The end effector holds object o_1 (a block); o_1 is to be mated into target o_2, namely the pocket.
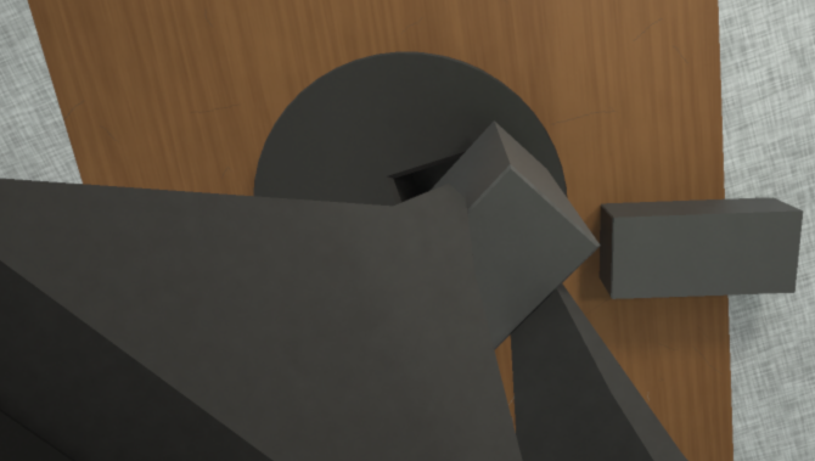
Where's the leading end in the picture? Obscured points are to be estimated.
[482, 185]

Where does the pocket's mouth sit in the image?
[451, 195]

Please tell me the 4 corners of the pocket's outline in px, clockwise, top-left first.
[392, 179], [491, 148], [510, 211], [414, 240]

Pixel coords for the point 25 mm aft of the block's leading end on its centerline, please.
[484, 202]

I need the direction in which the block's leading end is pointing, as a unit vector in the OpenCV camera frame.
[0.01, -0.23, 0.97]

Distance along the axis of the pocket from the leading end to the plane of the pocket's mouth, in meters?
Hard to tell from nearly end-on: probably 0.0120 to 0.0350 m. A look from the side would help.

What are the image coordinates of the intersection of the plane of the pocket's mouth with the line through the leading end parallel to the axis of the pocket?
[481, 174]

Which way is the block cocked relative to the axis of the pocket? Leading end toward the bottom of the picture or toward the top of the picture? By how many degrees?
0.0°

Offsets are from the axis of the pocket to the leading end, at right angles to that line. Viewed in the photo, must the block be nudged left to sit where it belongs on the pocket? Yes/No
Yes

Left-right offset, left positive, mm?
-11.8 mm

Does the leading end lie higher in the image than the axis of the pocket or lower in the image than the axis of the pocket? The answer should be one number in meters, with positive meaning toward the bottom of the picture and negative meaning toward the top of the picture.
-0.0085

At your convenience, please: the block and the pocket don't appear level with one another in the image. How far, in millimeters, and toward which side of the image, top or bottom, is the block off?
Toward the top, 8.5 mm

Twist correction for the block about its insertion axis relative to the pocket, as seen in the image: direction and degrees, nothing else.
clockwise 30.2°

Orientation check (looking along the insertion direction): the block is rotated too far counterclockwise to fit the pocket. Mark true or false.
True
